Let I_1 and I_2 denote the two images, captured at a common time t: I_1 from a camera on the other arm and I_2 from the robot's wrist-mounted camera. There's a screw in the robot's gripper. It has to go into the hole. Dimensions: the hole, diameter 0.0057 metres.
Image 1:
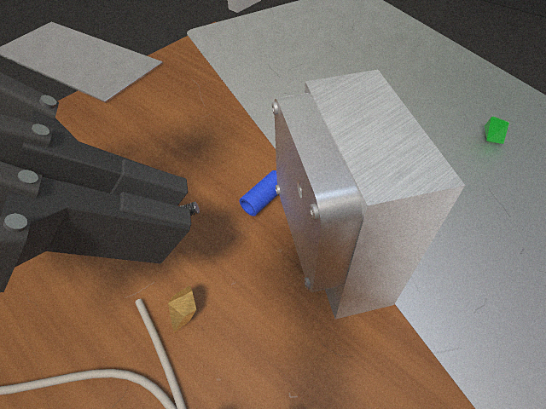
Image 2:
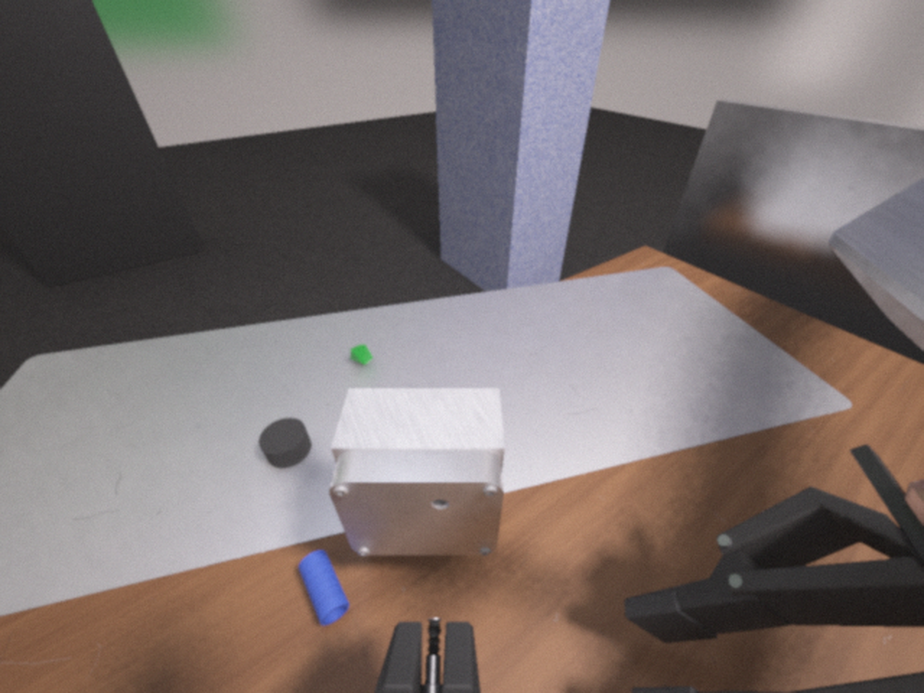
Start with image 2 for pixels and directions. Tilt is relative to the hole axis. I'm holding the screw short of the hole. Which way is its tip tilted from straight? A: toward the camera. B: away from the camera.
A

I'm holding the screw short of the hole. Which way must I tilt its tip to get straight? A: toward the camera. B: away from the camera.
B

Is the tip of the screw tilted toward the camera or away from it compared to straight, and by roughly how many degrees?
Toward the camera, 11°

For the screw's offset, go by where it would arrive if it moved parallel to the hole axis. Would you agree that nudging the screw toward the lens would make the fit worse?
Yes

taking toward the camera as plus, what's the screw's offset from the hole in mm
+1 mm
